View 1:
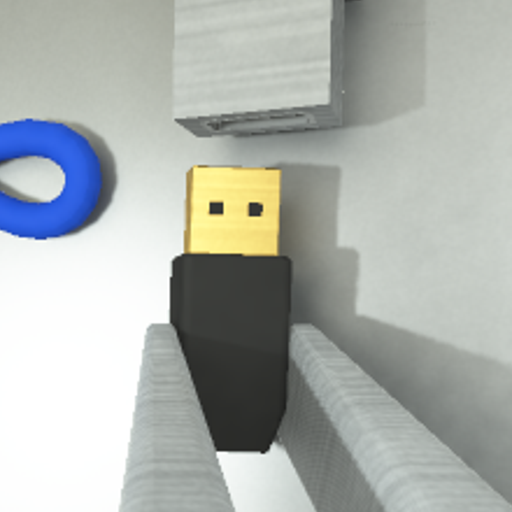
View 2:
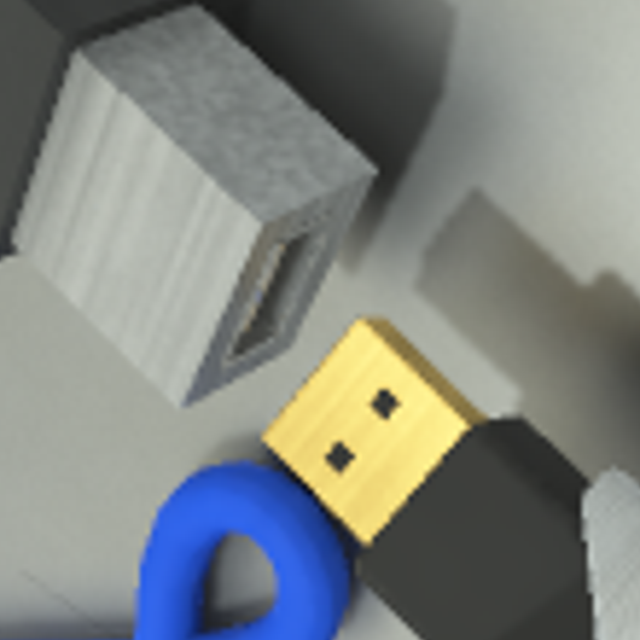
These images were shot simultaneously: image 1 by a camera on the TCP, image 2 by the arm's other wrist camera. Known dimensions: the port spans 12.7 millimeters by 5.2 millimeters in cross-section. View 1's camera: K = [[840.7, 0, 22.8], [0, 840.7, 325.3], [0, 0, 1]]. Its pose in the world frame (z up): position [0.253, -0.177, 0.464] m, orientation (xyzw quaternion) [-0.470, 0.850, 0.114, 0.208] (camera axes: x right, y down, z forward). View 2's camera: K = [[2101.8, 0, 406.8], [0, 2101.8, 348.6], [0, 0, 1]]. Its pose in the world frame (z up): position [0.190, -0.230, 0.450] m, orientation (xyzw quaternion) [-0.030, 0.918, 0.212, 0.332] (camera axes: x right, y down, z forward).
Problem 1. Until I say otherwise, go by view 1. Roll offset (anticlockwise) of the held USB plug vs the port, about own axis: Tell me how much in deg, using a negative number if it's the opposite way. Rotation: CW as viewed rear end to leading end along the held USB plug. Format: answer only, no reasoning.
-27.5
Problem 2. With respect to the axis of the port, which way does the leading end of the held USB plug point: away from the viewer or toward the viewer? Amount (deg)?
0.3° toward
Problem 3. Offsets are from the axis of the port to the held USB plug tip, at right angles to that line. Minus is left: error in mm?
-3 mm
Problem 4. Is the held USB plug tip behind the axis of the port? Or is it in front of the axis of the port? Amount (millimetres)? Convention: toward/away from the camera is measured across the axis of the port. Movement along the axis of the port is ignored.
1 mm behind
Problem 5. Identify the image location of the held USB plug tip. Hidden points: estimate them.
(233, 169)
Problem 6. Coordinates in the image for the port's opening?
(258, 122)
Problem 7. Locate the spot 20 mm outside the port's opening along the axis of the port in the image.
(255, 270)
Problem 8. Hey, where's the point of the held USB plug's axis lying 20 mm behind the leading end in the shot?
(227, 315)
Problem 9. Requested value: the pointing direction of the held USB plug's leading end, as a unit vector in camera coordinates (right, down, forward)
[0.03, -1.00, -0.02]
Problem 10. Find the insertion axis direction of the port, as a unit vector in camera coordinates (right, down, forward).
[0.02, -1.00, -0.01]
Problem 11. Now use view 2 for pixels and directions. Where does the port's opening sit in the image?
(277, 292)
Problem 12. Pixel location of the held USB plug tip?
(320, 375)
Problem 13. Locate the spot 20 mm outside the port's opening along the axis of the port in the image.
(470, 477)
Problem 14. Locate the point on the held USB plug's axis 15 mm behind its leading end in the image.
(463, 517)
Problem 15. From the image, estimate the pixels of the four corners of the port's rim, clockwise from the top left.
(280, 244), (328, 219), (273, 336), (226, 362)
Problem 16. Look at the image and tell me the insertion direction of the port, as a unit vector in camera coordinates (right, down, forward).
[-0.70, -0.66, 0.28]
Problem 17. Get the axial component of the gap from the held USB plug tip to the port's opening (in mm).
6
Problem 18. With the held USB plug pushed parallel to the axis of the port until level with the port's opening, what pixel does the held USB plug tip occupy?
(264, 320)
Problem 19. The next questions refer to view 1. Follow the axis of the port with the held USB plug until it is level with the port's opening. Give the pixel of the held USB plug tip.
(233, 124)
